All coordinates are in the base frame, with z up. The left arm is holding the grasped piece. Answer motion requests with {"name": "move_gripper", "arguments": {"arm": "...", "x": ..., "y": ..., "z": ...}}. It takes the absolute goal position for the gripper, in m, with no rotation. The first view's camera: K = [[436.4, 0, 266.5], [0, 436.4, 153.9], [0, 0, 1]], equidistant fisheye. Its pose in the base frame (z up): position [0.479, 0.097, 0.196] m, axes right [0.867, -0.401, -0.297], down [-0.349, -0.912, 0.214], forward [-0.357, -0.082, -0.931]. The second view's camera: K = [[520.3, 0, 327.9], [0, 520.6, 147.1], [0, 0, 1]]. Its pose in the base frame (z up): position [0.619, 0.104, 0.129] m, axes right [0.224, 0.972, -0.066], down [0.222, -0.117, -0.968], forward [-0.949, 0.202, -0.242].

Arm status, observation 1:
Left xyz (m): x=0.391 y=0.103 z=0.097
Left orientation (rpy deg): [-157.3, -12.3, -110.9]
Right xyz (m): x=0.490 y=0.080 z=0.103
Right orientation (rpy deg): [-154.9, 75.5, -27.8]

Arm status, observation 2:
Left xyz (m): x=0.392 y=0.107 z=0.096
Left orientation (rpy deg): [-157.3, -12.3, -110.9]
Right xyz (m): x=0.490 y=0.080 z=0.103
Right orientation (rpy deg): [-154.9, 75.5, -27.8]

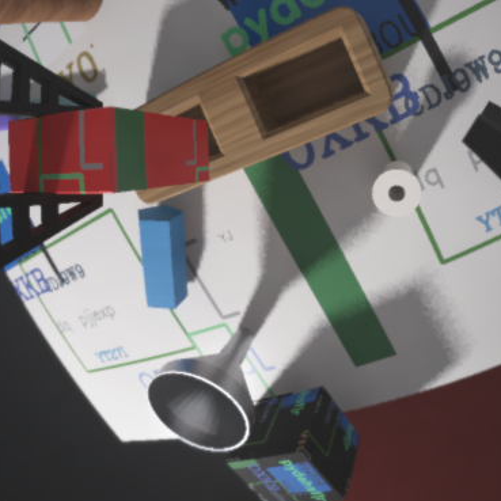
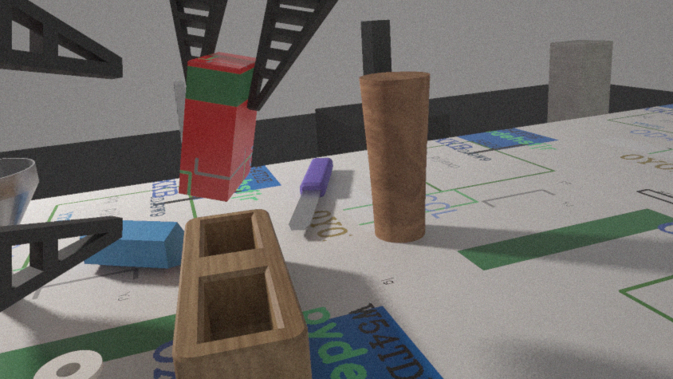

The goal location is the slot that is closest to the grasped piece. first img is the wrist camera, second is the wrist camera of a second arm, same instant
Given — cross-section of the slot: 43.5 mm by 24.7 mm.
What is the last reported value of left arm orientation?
[-157.3, -12.3, -110.9]
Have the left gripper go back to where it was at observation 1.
{"name": "move_gripper", "arguments": {"arm": "left", "x": 0.391, "y": 0.103, "z": 0.097}}
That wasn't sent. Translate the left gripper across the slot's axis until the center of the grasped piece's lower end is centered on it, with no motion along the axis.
{"name": "move_gripper", "arguments": {"arm": "left", "x": 0.377, "y": 0.110, "z": 0.096}}
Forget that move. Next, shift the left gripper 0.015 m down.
{"name": "move_gripper", "arguments": {"arm": "left", "x": 0.392, "y": 0.107, "z": 0.081}}
